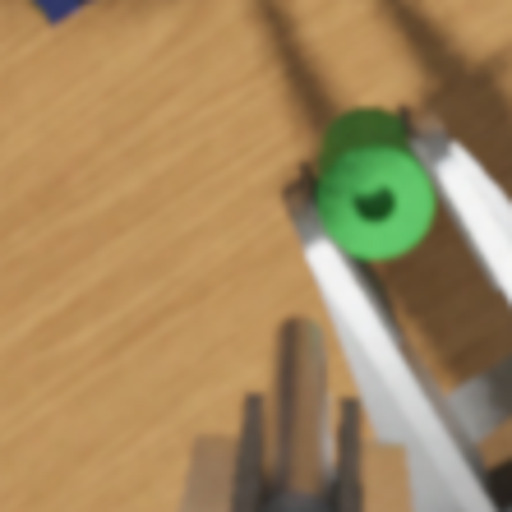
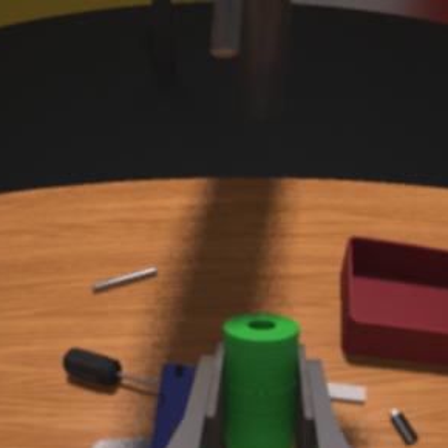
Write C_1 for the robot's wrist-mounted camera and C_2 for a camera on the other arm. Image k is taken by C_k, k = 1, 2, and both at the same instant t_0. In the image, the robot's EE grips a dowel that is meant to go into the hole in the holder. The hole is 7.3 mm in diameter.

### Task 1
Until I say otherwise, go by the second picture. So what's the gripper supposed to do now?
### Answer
Tilt the dowel's tail end 2 degrees left, pivoting on its tip. Move the dowel 10.1 mm right and 5.3 mm closer to the camera. Then push it straight in.
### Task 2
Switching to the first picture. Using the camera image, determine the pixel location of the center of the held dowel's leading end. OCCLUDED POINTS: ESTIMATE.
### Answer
(298, 338)
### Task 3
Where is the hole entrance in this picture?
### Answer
(375, 203)
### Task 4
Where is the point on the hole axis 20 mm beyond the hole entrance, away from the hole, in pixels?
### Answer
(378, 233)
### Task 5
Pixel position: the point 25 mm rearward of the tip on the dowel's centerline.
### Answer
(298, 406)
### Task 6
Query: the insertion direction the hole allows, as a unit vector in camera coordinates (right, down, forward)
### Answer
[0.01, -0.42, 0.91]
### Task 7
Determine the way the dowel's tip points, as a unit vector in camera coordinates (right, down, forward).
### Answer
[-0.01, -0.39, 0.92]
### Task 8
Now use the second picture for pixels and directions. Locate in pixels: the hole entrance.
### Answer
(261, 325)
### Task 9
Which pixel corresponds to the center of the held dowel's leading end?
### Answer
(224, 55)
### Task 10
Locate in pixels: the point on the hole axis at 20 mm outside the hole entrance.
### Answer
(263, 247)
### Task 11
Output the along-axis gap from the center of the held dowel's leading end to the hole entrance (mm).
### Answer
67.5
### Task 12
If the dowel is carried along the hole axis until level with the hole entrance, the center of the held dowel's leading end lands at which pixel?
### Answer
(222, 318)
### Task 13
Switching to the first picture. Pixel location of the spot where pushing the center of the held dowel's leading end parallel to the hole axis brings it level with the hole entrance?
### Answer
(307, 209)
